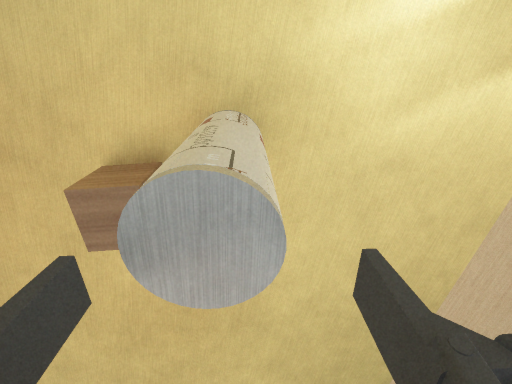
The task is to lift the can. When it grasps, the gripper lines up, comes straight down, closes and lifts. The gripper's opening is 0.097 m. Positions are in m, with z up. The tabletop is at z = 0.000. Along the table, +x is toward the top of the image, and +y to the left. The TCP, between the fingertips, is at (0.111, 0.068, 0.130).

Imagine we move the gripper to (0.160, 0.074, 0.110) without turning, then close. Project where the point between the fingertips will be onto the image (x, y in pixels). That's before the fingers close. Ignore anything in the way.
(204, 126)

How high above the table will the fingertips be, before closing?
0.110 m

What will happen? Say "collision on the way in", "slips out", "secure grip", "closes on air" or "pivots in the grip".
slips out

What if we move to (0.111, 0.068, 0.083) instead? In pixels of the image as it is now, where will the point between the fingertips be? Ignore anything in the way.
(229, 212)

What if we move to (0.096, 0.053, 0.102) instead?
(260, 257)

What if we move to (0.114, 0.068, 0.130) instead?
(221, 269)

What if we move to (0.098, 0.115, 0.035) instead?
(169, 195)

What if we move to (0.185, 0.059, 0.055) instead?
(246, 56)

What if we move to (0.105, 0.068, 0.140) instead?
(220, 310)

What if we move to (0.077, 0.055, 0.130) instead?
(258, 340)

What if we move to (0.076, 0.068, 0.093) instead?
(231, 278)
